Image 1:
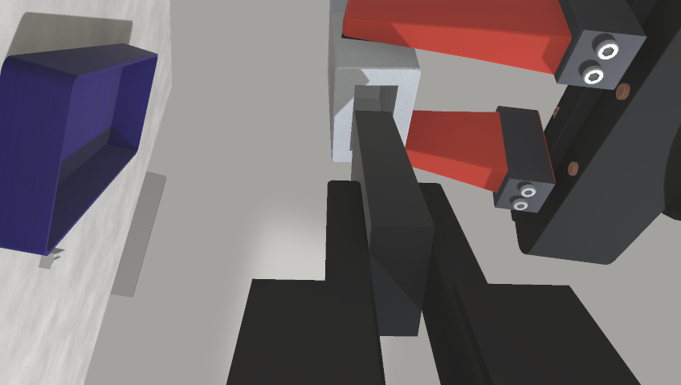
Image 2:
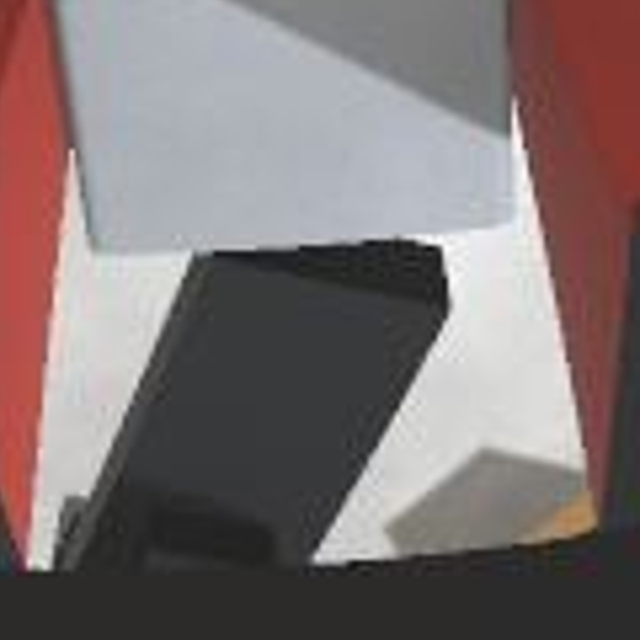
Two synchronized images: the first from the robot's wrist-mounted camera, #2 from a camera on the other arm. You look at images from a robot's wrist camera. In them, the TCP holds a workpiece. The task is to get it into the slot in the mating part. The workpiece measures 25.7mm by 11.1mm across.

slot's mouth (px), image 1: (372, 120)
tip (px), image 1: (369, 150)
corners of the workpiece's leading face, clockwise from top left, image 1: (354, 110), (391, 111), (384, 187), (350, 186)
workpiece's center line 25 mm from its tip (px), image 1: (376, 185)
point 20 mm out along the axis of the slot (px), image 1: (378, 164)
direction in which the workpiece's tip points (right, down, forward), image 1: [-0.02, -0.46, 0.89]
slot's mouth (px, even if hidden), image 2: (299, 177)
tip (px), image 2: (332, 252)
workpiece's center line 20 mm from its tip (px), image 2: (272, 379)
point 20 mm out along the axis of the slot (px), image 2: (312, 326)
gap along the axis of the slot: 11 mm
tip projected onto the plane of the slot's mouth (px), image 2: (326, 167)
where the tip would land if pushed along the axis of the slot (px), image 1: (367, 126)

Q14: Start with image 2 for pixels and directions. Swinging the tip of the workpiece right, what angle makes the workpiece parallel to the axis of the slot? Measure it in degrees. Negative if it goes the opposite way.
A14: -23

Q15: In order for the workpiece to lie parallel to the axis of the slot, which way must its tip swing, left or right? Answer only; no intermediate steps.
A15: left

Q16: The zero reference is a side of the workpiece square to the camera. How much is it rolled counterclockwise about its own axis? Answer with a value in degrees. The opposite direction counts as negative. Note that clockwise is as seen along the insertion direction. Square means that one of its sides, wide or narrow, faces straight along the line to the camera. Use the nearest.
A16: -16

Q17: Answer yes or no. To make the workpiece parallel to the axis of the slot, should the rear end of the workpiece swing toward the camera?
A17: yes

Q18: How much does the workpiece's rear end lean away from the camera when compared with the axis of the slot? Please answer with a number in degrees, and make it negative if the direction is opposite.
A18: 3

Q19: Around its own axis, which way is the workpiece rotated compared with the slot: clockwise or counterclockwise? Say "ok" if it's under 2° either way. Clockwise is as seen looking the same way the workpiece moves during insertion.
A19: ok

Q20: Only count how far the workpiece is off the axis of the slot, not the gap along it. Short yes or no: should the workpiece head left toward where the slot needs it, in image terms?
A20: Yes

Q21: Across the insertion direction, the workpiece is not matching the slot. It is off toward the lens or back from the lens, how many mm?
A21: Back from the lens, 1 mm.
